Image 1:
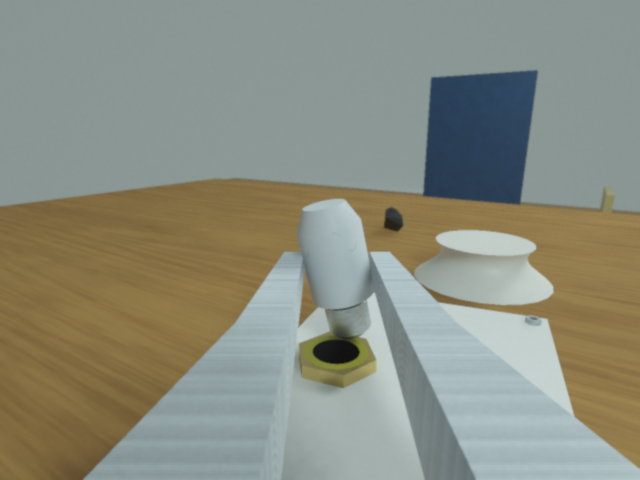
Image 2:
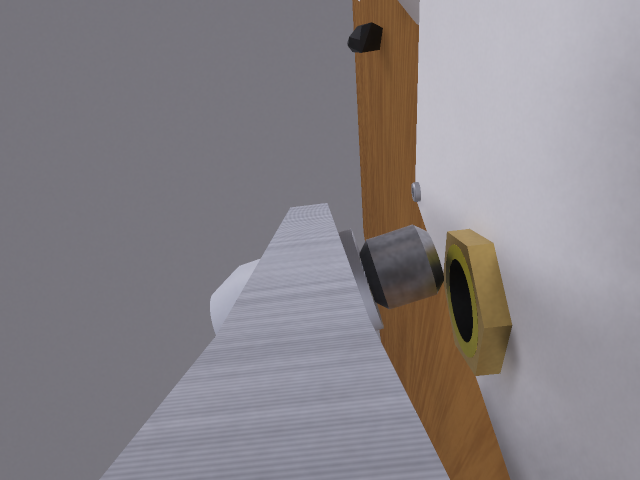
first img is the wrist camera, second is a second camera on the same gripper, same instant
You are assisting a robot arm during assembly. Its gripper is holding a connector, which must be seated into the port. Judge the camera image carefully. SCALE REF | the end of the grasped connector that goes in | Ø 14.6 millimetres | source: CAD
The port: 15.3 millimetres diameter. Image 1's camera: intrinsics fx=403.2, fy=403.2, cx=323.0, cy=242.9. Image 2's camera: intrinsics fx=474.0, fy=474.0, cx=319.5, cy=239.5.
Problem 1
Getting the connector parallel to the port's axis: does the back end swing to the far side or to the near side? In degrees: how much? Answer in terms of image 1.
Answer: Far side, 1°
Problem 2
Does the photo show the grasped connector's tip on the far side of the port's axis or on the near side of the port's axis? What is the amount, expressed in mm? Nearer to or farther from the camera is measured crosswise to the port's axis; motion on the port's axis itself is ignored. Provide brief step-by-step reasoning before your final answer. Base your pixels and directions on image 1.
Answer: Image 1: tip at (351, 331), port at (336, 351)
Image 2: tip at (434, 255), port at (460, 300)
Let g be the gap along the axis, d the offset away from image 1's camera, and s the offset to the right in image 1
s ≈ 5.0 mm
In image 1 it looks 6.7 mm out along the axis: 0.86 g + 0.51 d - 0.01 s = 6.7
In image 2 it looks -9.1 mm across the axis (down is positive): -0.52 d - 0.85 s = -9.1
Solving: g = 2.3 mm, d = 9.3 mm
Answer: Far side, 9.3 mm
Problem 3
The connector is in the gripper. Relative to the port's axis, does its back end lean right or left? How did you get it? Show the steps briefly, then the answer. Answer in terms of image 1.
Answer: Tip at (351, 331)
30 mm back along its center line: (333, 249)
If it were straight, that would be at (353, 247)
The difference has a component of 19.7 px left
At about 3.11 px/mm, that's 19.7 / 3.11 = 6.3 mm
Its back end leans asin(6.3 / 30) = 12° that way, so its tip points right
Answer: Left
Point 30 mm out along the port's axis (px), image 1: (336, 262)
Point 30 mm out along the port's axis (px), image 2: (298, 318)
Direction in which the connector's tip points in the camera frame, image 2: [0.94, -0.32, -0.10]
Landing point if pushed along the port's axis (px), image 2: (446, 254)
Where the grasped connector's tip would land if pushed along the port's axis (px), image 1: (351, 337)
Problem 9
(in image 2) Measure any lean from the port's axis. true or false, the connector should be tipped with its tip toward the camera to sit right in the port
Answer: false
